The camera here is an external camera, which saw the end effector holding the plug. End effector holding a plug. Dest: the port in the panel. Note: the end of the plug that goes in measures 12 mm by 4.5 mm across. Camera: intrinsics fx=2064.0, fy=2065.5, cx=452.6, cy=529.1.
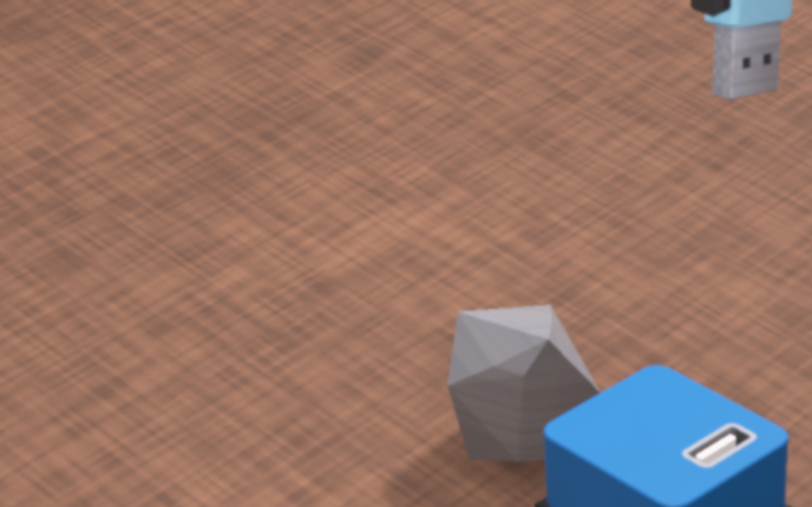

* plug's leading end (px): (744, 93)
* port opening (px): (719, 445)
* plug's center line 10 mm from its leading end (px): (747, 33)
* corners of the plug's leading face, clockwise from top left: (710, 96), (758, 86), (778, 90), (731, 100)
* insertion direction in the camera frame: [0.06, 0.79, 0.61]
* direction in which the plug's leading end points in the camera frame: [0.01, 0.92, 0.39]
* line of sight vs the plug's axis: 79.2°
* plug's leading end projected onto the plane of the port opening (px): (735, 454)
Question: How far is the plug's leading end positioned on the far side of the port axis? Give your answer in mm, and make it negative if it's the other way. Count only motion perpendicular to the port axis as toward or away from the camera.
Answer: -2.8
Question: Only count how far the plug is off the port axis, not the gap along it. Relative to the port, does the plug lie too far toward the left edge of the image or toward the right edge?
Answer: It lies too far toward the right edge.
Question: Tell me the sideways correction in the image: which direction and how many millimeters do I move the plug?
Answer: Left, 3.1 mm
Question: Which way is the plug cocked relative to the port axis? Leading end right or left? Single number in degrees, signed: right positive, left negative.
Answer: -1.3
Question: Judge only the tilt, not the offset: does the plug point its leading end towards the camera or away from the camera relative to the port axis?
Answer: towards
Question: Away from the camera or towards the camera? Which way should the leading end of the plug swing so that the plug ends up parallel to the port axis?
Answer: away
